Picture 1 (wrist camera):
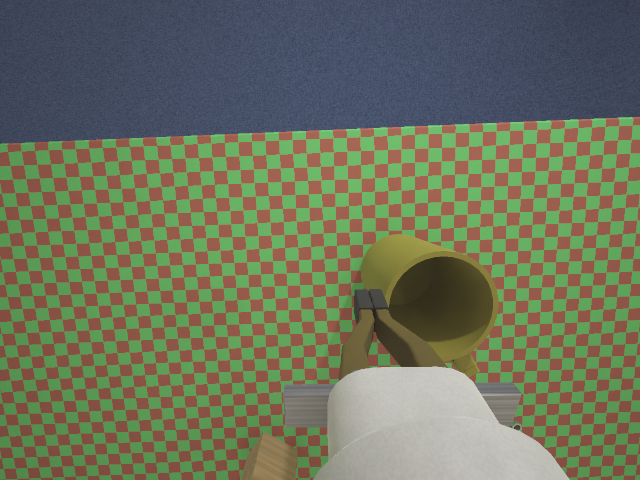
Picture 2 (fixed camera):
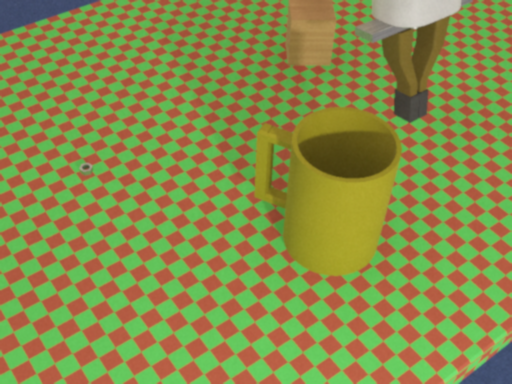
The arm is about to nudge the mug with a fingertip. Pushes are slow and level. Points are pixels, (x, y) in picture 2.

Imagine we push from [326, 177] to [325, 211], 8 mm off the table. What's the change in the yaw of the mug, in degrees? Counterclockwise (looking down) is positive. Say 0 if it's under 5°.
0
